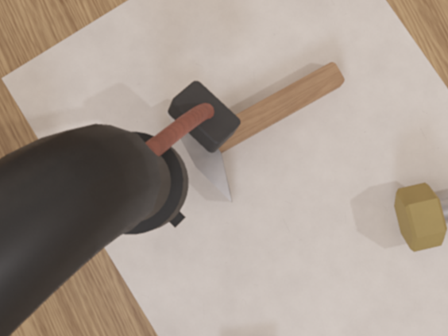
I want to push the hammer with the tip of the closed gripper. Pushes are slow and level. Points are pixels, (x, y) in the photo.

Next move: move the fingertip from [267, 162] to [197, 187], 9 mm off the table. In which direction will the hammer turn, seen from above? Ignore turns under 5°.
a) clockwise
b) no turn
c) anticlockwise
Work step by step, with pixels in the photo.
In the photo, it goes mostly left.
The center of mass is at [206, 141].
The push's line passes below the center of mass.
Pushing left, below the center of mass, turns it clockwise.
Answer: a
